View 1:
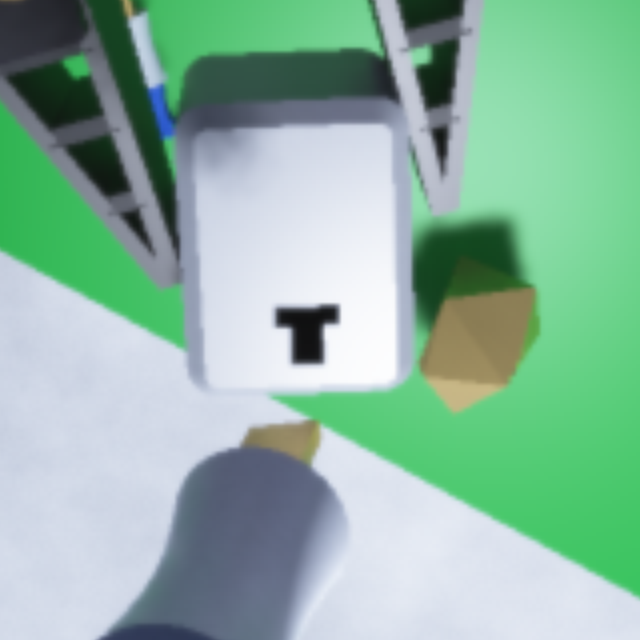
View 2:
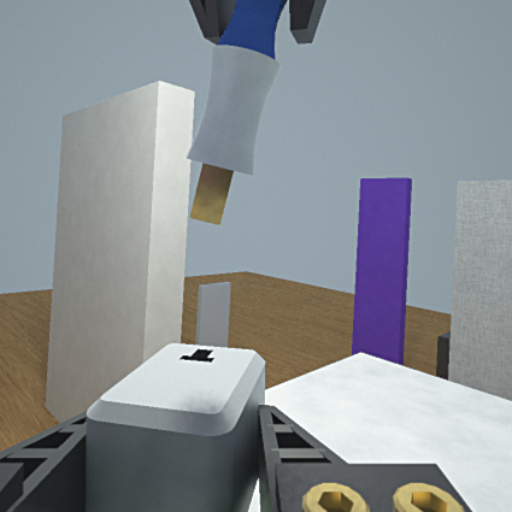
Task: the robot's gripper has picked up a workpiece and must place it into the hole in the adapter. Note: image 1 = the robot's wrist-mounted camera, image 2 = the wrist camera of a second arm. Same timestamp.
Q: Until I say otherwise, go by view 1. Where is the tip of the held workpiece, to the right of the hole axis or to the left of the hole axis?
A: Left
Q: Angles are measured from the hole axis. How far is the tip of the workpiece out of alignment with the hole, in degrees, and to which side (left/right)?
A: 15 degrees, right
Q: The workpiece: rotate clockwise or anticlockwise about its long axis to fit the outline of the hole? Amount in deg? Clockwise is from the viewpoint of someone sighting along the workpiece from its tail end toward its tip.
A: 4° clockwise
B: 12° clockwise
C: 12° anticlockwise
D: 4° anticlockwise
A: B
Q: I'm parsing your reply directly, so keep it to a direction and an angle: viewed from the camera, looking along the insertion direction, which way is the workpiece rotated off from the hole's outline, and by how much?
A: counterclockwise 12°
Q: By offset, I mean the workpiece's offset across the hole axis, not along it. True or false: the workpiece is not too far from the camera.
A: True
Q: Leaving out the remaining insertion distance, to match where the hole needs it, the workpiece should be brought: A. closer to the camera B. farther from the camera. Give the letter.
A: B
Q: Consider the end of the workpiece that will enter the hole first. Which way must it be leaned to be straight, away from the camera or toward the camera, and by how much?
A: Toward the camera, 3°
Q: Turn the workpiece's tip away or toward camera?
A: toward
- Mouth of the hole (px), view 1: x=307, y=335
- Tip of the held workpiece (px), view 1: x=293, y=454
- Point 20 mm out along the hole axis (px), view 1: x=318, y=451
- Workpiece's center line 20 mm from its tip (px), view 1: x=220, y=617
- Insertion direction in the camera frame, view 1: [0.00, -0.22, 0.97]
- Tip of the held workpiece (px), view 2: x=206, y=220
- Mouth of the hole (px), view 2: x=200, y=355
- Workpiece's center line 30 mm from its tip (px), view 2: x=247, y=55
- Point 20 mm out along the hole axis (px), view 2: x=201, y=249
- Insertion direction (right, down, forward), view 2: [0.00, 1.00, -0.02]
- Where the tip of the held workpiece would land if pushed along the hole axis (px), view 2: x=205, y=362
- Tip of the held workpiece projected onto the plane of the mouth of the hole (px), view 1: x=283, y=304
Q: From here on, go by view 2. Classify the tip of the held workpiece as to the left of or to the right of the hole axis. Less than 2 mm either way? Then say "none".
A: none
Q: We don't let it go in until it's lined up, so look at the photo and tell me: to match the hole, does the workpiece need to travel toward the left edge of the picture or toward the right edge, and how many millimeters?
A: Toward the left edge, 1.0 mm
